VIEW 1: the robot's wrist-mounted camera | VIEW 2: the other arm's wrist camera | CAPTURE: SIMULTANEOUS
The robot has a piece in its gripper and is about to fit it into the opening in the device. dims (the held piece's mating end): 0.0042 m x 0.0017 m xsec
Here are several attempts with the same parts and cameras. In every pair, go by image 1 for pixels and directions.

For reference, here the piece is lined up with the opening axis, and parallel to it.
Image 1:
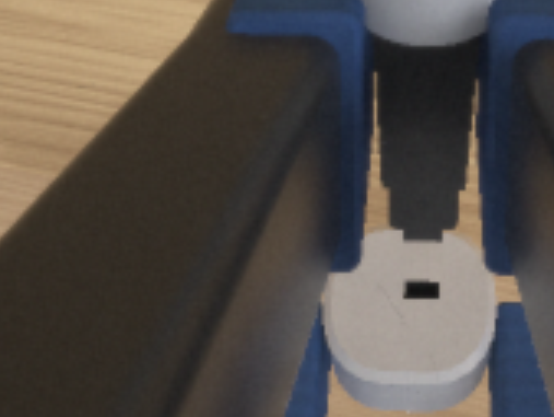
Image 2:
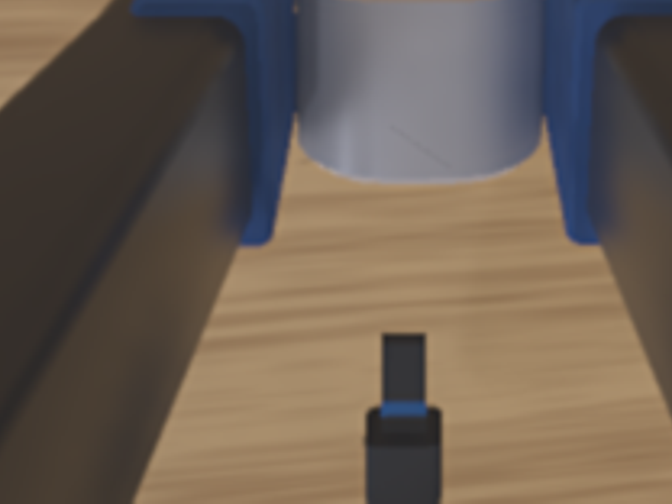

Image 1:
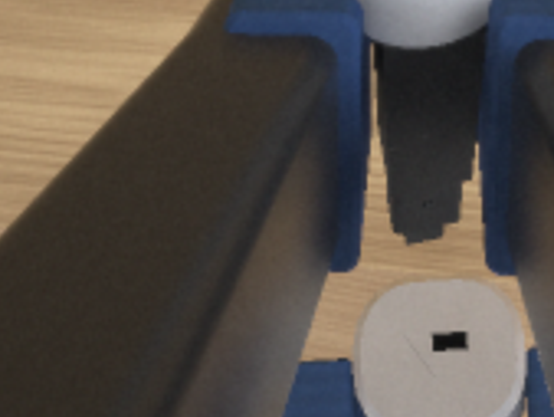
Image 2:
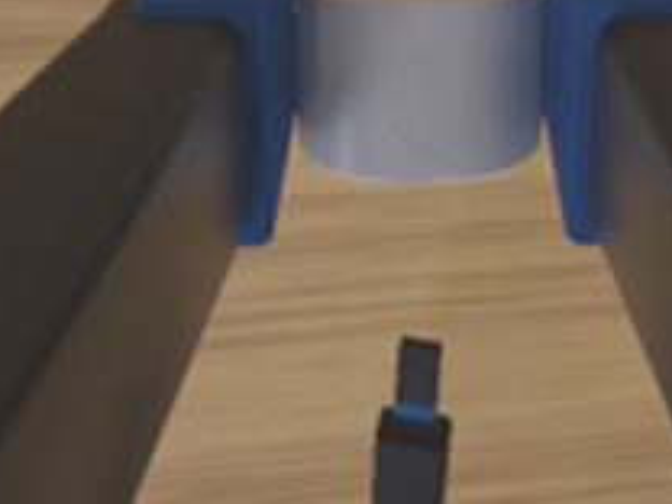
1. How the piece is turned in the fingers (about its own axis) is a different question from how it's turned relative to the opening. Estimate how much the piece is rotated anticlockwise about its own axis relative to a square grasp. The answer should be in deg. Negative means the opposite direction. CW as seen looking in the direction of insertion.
12
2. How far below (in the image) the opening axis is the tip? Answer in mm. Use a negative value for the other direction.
-4.6
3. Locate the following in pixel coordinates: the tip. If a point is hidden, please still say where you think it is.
(422, 234)
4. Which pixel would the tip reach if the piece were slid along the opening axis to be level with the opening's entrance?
(435, 301)

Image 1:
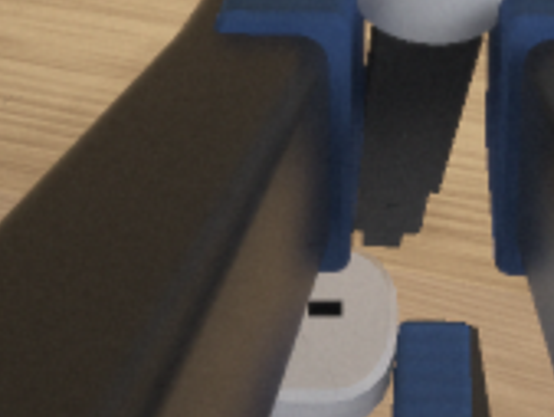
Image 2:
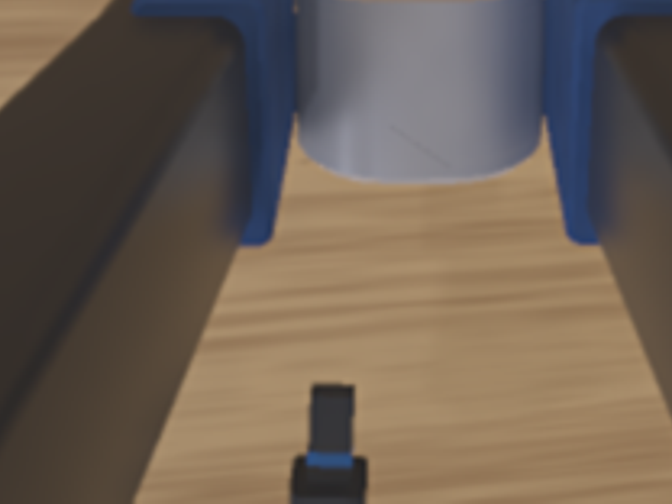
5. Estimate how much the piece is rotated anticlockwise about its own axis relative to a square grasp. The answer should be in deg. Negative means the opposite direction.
0
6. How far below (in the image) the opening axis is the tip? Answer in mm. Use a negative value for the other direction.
-0.1
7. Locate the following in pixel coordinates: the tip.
(381, 238)
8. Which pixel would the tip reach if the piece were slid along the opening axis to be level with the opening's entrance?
(377, 308)

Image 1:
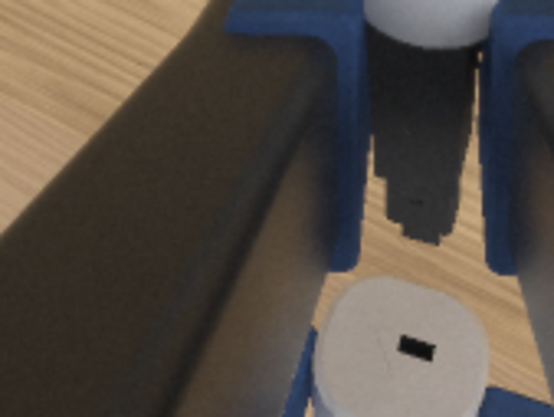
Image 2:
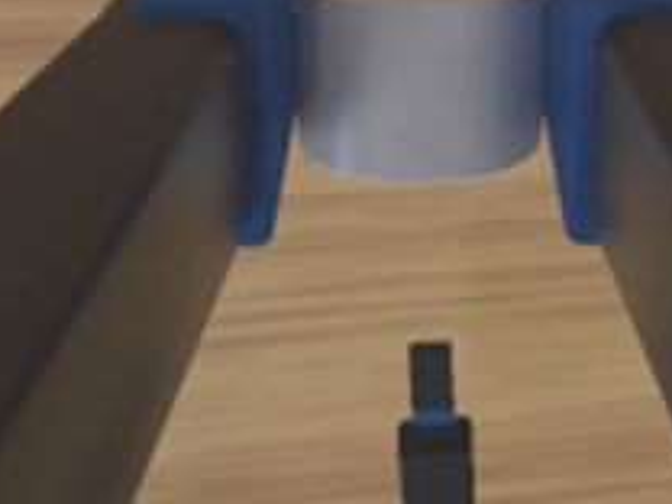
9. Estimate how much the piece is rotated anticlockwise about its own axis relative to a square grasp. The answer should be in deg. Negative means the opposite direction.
-14
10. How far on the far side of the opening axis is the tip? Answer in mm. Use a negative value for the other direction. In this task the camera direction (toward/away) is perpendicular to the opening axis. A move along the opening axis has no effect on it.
3.9
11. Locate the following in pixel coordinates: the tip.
(422, 234)
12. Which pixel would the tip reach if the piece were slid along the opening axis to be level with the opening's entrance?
(406, 309)
